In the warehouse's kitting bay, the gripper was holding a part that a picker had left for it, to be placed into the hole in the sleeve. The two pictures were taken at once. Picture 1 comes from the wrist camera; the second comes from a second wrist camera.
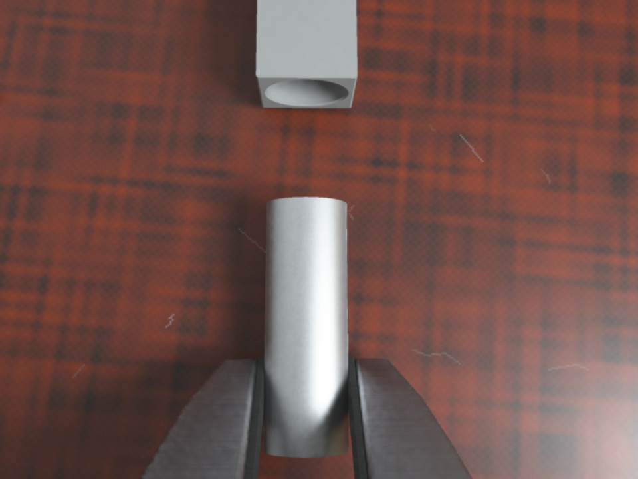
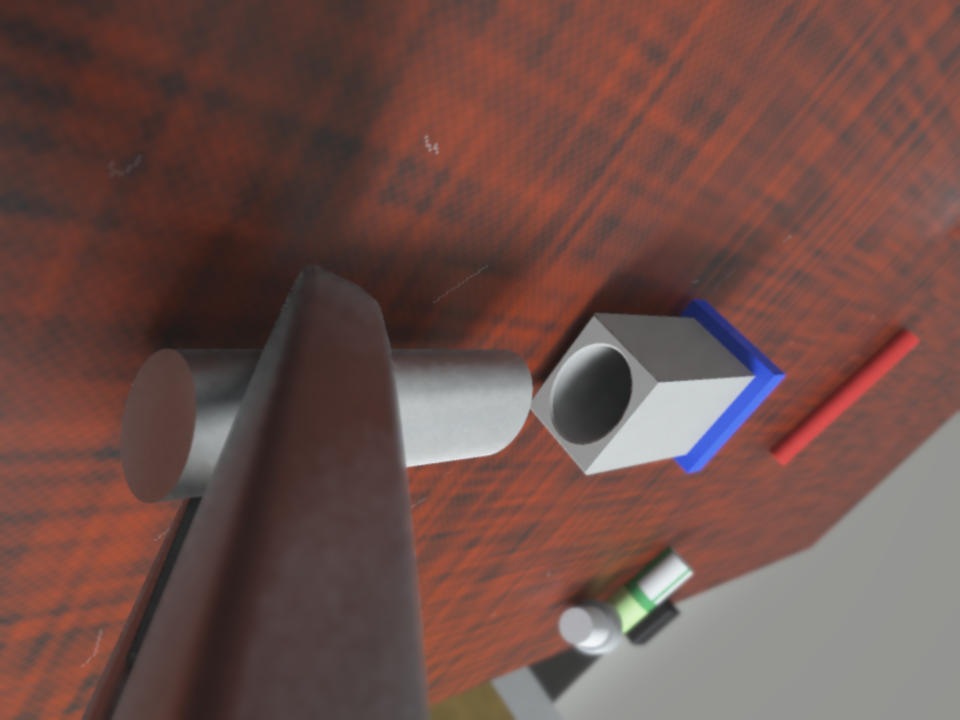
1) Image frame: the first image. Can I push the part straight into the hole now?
Yes. It's lined up and straight, so push it straight in.
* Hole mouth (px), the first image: (306, 93)
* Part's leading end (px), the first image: (306, 203)
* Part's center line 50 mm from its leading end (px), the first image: (306, 419)
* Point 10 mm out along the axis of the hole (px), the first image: (306, 131)
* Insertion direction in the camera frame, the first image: [0.00, -0.98, 0.18]
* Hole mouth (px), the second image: (589, 394)
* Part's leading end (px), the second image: (491, 403)
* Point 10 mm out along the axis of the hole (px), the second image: (557, 397)
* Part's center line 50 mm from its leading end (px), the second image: (211, 423)
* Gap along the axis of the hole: 28.4 mm
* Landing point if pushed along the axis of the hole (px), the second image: (590, 395)
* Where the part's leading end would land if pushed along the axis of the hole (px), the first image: (306, 93)
